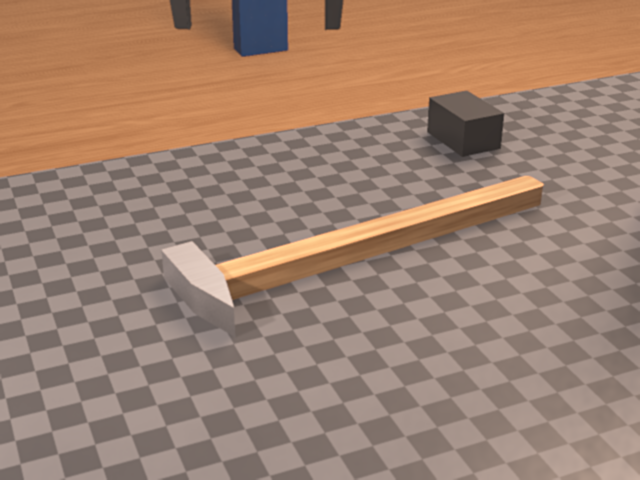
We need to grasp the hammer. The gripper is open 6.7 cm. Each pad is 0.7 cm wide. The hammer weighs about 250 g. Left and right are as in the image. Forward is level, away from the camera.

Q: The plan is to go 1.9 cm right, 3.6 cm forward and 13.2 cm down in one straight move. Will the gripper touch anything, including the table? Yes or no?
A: No
